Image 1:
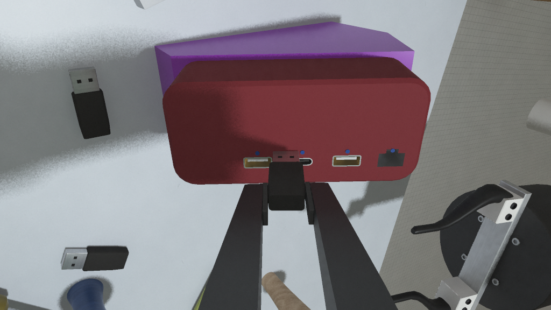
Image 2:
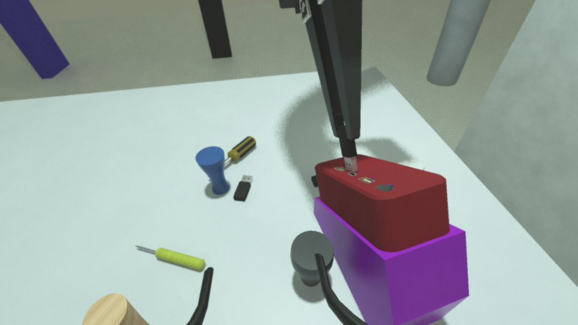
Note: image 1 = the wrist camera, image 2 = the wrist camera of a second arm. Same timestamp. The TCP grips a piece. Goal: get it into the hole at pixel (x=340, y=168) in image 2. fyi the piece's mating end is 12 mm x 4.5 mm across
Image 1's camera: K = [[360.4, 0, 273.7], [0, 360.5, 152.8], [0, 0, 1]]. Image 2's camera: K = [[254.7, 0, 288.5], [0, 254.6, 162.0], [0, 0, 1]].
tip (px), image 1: x=285, y=155
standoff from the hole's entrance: 0.3 mm

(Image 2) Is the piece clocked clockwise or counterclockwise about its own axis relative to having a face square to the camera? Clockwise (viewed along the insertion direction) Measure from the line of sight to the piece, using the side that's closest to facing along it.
counterclockwise
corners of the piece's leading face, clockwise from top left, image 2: x=346, y=169, x=351, y=168, x=358, y=170, x=352, y=172
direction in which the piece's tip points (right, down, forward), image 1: [0.02, -0.49, 0.87]

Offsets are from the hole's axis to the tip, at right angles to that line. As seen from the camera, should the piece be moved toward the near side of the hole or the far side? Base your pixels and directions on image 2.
far

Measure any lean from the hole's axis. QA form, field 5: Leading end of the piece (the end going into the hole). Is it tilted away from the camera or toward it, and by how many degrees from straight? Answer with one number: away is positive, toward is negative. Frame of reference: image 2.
-2°

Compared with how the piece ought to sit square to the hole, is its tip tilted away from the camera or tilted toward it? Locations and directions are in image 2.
Toward it
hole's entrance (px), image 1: x=257, y=162
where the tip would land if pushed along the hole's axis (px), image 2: x=352, y=170

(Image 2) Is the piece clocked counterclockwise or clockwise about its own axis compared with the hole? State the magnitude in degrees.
0 deg
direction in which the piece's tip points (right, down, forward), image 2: [0.20, 0.96, 0.18]
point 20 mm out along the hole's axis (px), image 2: x=336, y=146
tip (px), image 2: x=351, y=170
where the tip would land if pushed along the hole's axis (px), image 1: x=285, y=154

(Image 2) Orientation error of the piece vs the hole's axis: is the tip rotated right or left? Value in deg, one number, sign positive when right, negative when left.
1
